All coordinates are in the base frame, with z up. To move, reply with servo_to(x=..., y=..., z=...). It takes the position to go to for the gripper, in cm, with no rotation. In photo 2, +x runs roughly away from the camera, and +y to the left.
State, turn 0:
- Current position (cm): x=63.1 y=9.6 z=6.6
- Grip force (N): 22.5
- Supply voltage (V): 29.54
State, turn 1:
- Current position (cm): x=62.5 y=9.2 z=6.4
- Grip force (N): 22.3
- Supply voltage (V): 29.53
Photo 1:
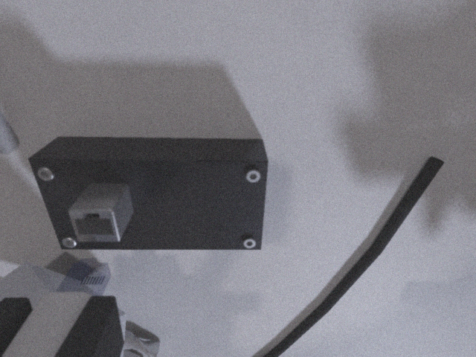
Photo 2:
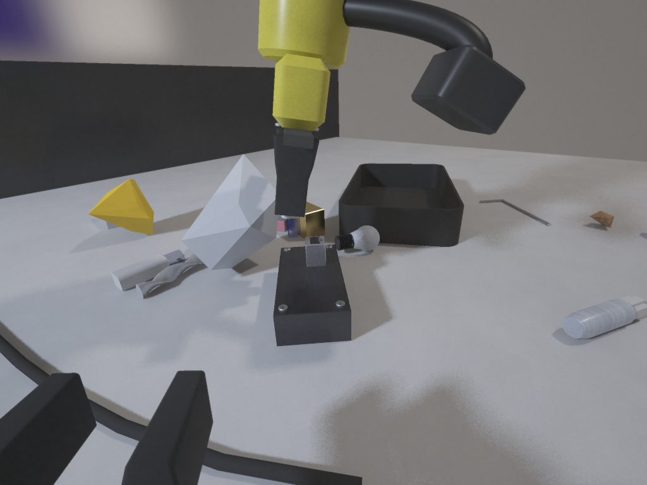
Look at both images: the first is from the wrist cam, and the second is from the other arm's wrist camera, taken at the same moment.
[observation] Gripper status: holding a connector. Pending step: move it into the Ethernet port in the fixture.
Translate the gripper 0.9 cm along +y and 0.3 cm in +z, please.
servo_to(x=62.5, y=10.1, z=6.7)
